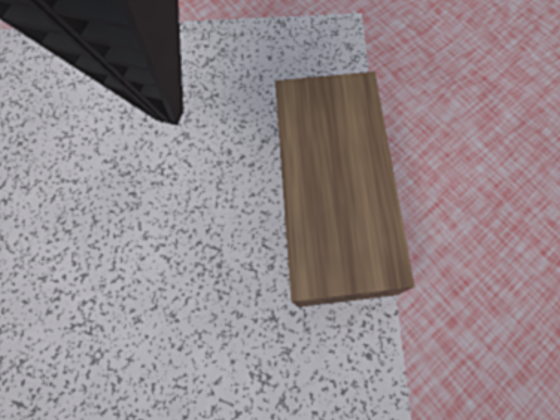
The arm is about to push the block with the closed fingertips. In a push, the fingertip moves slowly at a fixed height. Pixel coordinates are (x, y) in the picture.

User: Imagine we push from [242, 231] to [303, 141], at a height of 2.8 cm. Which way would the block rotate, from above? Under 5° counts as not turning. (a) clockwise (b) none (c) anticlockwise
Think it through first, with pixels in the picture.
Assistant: In the picture, it goes mostly up.
The center of mass is at [336, 189]. Projected to the push's height, it's at [337, 184].
The push's line passes left of the center of mass.
Pushing up, left of the center of mass, turns it clockwise.
Answer: a
